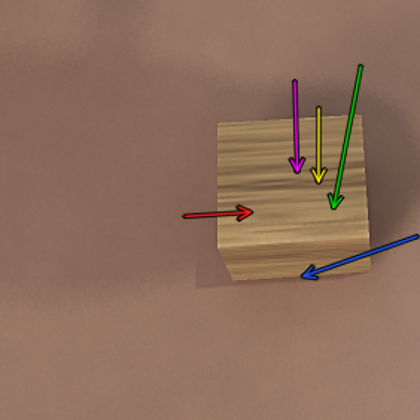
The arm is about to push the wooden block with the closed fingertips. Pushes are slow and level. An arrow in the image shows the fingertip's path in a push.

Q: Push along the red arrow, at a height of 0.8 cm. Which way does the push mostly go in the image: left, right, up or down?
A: right

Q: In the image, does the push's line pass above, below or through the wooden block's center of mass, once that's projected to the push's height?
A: Through it

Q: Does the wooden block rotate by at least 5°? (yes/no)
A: no
